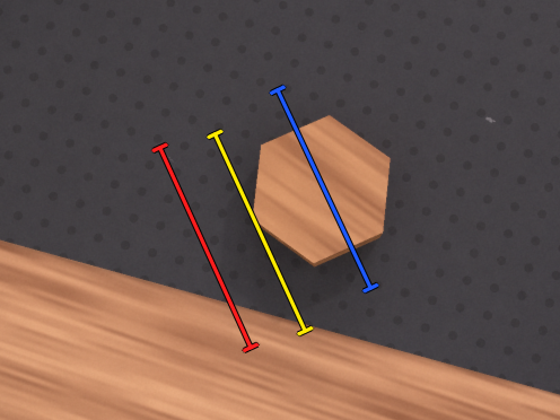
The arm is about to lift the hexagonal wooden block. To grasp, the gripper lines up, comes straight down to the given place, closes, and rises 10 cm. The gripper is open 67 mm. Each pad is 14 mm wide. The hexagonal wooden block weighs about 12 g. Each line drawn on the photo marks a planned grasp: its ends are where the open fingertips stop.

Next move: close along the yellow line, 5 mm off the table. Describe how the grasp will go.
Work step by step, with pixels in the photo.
Open fingertips: [215, 134] and [305, 331]
Way in: clear.
The fingers overlap it by 10 mm from their tips.
They meet a corner or a slope.
That's too steep for friction to hold.
Answer: It slips out as the fingers close.
